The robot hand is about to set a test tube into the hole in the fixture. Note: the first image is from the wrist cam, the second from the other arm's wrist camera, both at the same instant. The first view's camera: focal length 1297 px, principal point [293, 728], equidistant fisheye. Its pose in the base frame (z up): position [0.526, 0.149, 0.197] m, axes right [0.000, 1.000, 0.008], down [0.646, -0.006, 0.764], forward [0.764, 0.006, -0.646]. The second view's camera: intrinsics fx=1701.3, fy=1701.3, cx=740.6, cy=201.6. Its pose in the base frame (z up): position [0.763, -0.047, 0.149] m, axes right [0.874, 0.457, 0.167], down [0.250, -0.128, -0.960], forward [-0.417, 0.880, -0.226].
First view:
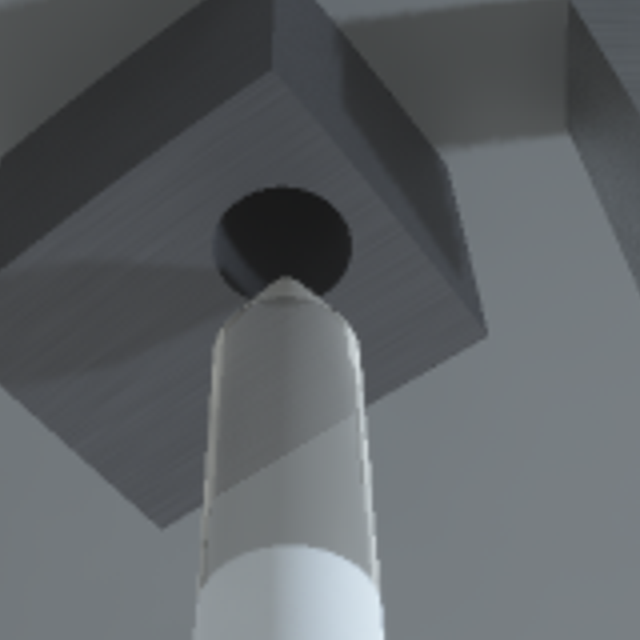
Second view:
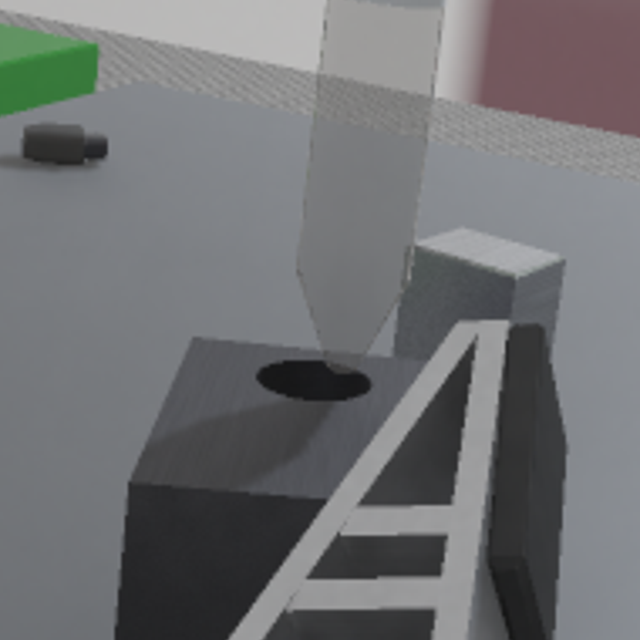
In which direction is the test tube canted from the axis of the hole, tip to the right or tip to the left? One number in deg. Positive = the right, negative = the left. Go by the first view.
0
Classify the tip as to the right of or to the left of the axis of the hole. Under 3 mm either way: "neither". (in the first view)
neither
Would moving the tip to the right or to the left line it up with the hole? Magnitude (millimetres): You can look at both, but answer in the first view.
0.5 mm left
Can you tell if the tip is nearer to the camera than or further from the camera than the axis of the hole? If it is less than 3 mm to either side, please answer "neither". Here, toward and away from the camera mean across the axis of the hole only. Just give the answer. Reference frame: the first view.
further
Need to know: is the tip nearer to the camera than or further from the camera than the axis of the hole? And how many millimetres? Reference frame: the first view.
4.6 mm further
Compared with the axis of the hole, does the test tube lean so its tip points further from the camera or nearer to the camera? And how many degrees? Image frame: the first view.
0 degrees
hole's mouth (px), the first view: [282, 248]
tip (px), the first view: [286, 292]
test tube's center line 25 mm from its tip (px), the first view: [287, 408]
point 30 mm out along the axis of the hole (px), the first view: [282, 383]
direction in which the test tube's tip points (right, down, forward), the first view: [-0.01, -0.76, 0.65]
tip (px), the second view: [342, 368]
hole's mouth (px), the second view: [314, 380]
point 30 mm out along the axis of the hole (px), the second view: [336, 191]
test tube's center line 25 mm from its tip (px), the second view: [361, 210]
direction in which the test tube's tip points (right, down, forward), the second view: [-0.17, 0.96, 0.23]
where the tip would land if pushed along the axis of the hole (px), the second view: [339, 388]
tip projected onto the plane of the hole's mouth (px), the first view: [286, 279]
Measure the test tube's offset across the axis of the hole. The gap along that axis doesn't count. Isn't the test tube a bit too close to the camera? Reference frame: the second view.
Yes
